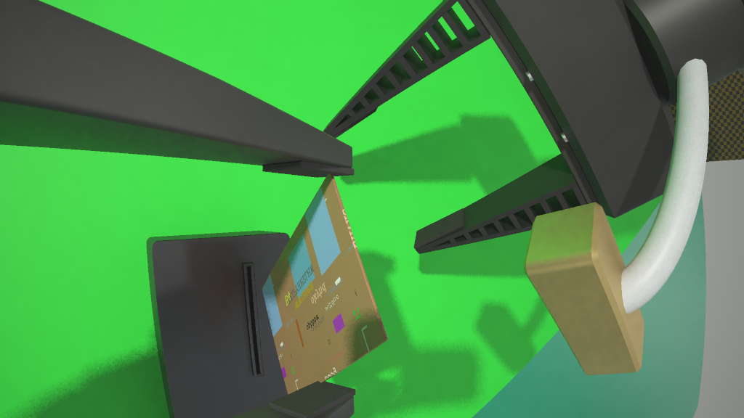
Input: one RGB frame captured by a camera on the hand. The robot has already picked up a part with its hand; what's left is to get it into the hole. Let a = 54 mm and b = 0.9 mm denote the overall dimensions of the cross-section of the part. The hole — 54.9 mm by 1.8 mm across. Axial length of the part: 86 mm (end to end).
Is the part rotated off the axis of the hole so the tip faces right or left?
right
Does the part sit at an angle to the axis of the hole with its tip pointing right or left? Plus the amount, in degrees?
2 deg right
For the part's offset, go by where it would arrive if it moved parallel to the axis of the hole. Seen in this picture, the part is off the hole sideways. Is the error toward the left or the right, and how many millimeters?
Toward the right, 1.1 mm
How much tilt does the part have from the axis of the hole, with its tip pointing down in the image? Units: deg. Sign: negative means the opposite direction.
33
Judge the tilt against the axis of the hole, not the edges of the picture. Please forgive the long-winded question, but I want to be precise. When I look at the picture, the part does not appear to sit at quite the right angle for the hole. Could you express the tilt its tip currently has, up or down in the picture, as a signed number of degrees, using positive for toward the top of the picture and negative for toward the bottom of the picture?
-33°
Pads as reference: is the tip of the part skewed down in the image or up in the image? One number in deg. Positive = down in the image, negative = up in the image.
33
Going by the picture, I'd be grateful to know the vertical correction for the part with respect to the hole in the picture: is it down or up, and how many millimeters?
Up, 4.1 mm
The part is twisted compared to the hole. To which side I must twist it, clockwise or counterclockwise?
Counterclockwise
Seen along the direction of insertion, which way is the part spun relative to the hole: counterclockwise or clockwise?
It's spun clockwise.
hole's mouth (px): (253, 321)
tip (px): (275, 343)
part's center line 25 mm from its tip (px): (291, 324)
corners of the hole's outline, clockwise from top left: (247, 268), (251, 267), (260, 371), (257, 372)
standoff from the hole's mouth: 26.0 mm
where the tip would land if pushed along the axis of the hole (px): (256, 329)
